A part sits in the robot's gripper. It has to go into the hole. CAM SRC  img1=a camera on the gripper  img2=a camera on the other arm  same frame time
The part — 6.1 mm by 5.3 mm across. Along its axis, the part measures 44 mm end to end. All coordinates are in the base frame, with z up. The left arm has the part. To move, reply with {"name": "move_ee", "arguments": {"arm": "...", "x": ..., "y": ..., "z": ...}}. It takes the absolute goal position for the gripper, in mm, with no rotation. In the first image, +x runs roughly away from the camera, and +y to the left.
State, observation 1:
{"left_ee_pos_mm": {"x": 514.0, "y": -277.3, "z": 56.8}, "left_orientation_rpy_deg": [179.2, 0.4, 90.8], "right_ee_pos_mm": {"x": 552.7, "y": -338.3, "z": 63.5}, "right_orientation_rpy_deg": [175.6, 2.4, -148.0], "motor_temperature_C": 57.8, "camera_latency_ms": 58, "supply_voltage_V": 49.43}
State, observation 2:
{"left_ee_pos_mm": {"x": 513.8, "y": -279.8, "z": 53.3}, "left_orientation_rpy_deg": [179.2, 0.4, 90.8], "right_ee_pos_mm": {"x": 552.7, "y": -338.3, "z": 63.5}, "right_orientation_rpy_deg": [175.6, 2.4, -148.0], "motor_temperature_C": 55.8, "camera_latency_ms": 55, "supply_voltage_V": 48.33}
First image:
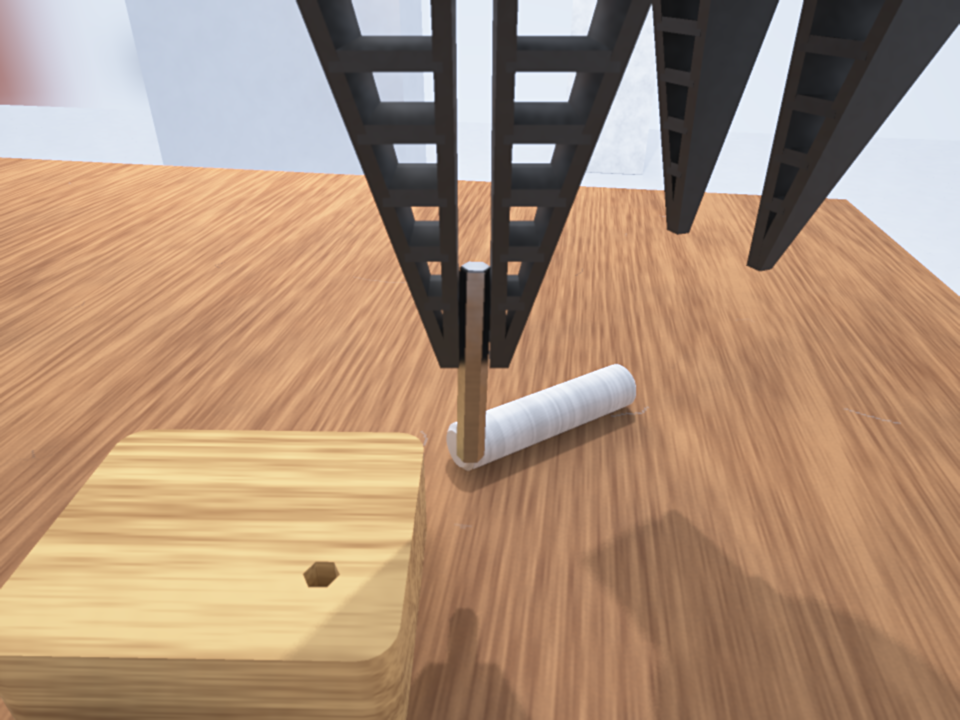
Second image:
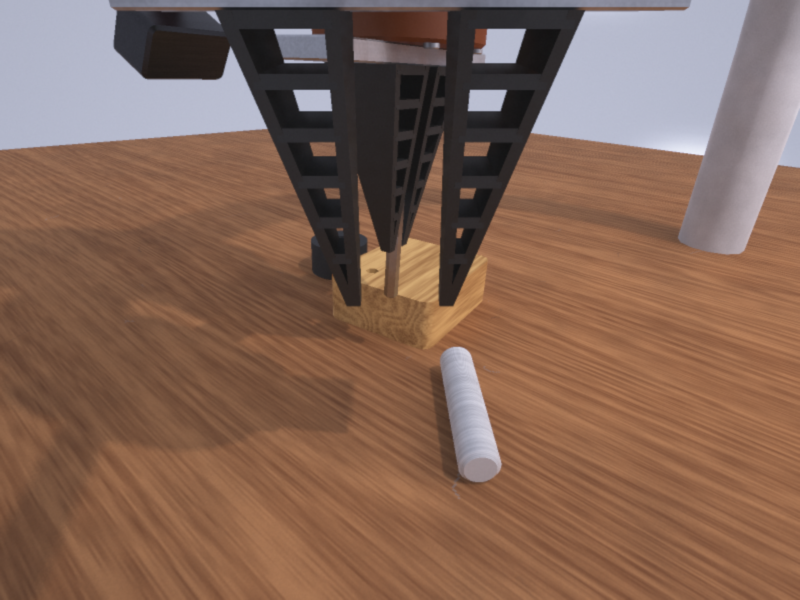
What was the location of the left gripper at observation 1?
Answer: {"x": 514.0, "y": -277.3, "z": 56.8}
